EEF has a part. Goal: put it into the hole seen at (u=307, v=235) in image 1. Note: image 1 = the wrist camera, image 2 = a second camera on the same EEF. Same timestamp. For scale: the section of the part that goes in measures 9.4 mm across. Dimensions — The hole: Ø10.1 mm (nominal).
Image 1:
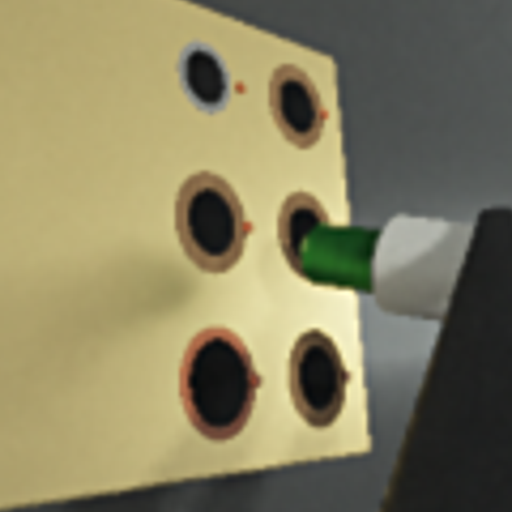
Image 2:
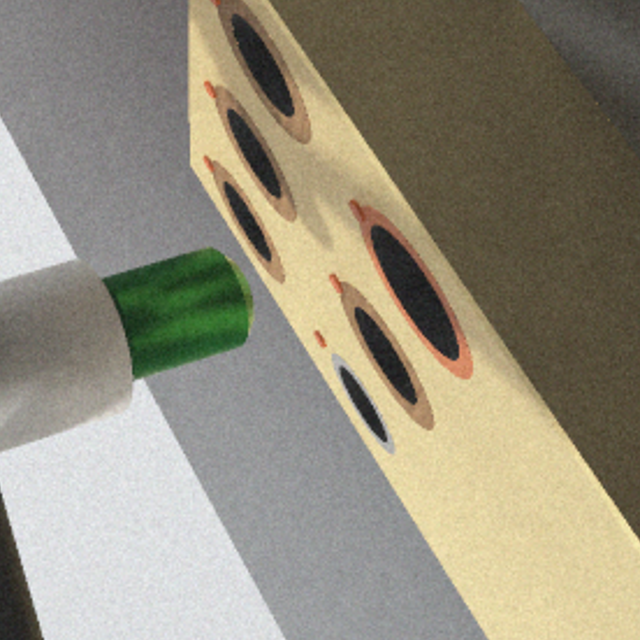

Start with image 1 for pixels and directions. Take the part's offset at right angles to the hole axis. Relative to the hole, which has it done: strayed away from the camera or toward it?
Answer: toward
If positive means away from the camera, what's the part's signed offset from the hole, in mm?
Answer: -13 mm
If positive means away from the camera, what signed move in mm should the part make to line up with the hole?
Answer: +13 mm
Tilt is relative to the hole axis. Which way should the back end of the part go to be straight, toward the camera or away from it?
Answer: Toward the camera, by 3°.
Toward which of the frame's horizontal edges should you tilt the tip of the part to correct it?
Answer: Toward the bottom edge
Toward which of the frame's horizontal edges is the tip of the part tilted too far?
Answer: Toward the top edge
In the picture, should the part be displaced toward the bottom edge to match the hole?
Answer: No
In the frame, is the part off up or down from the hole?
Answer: down
